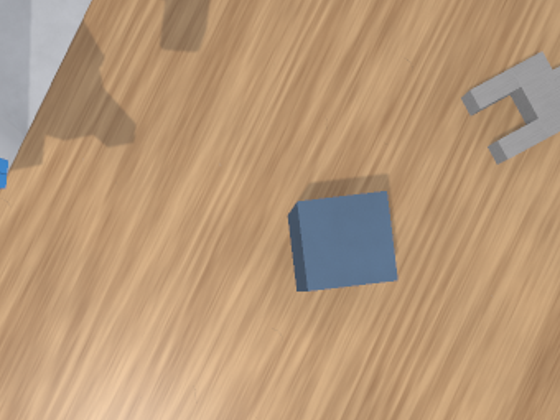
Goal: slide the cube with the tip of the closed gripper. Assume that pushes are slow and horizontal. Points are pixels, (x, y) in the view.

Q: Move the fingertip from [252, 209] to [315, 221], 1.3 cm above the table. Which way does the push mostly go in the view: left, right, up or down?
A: right

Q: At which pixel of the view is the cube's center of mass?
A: [338, 245]

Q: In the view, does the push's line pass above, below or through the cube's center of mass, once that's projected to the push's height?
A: Above it

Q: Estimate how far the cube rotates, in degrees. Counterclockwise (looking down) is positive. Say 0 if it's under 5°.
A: -20
